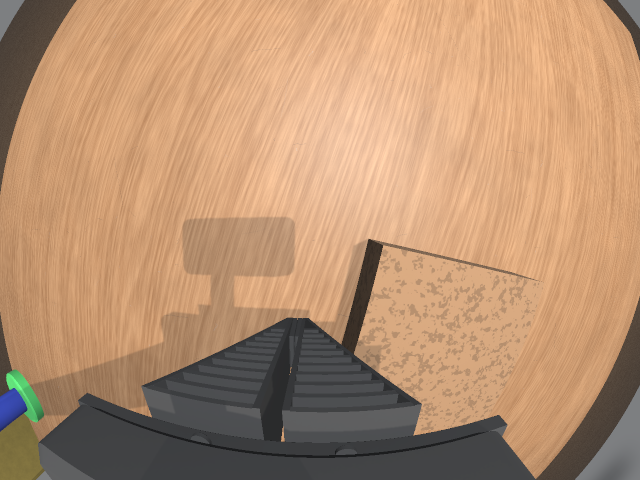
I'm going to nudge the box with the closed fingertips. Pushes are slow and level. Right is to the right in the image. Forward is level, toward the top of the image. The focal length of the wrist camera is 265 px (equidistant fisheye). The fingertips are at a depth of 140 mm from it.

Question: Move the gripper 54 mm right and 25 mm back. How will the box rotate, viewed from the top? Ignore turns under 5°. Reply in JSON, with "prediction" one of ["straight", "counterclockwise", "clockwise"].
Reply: {"prediction": "counterclockwise"}

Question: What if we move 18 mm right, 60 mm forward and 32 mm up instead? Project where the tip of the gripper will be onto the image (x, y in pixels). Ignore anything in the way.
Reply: (335, 223)

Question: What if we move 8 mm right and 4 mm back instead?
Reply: (312, 338)

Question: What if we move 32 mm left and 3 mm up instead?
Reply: (240, 331)
